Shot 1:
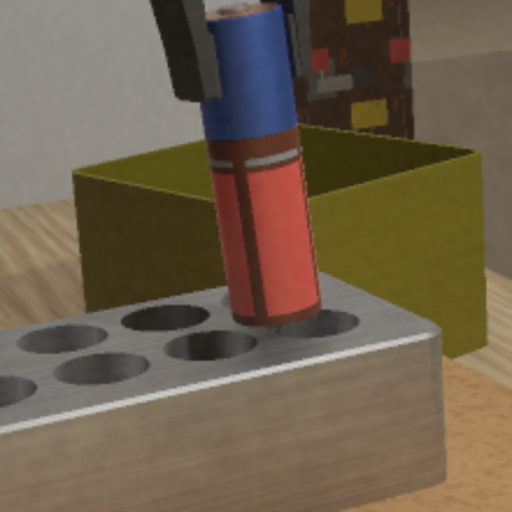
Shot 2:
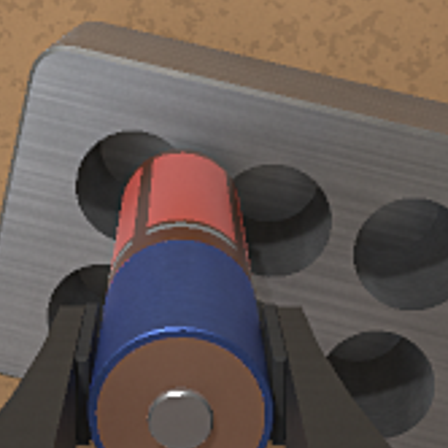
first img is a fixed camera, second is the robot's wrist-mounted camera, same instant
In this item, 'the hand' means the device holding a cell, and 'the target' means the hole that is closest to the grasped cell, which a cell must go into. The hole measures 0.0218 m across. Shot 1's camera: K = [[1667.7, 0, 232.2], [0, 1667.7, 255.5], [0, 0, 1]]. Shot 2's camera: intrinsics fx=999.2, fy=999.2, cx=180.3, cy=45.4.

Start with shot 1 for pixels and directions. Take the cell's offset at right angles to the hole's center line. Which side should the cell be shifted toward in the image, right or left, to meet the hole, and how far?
Right, 8.1 mm
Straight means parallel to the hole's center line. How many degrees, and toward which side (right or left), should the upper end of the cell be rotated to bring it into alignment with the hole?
4° to the right
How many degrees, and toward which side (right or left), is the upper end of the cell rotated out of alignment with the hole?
4° to the left
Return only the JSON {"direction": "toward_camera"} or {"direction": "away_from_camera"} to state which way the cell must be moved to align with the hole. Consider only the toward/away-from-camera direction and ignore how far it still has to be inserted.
{"direction": "away_from_camera"}
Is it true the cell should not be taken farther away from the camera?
No
